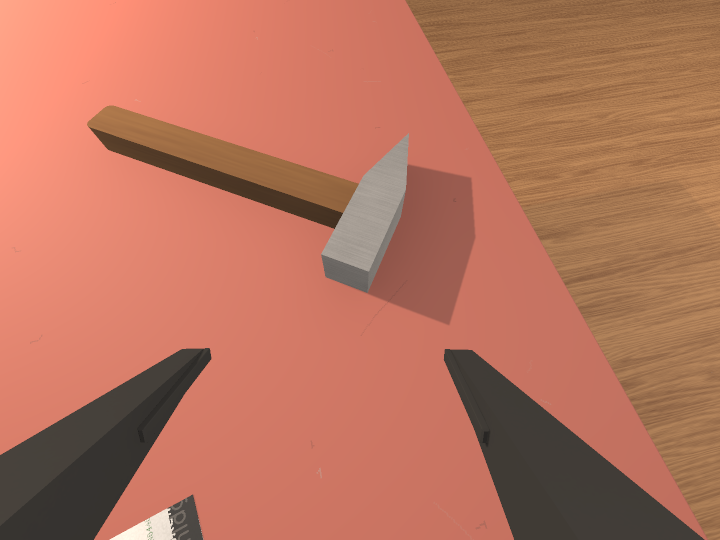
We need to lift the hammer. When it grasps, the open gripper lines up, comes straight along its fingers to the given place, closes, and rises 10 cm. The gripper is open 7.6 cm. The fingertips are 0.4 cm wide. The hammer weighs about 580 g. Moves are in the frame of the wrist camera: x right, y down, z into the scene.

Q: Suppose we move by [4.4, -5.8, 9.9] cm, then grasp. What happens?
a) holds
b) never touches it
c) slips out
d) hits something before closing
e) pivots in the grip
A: d

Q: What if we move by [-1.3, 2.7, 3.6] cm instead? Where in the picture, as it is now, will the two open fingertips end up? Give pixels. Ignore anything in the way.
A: [219, 395] and [394, 396]

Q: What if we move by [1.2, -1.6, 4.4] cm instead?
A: [281, 294] and [446, 294]

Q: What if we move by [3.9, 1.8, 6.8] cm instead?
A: [342, 355] and [485, 355]

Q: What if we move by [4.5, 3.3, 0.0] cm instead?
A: [349, 455] and [582, 455]
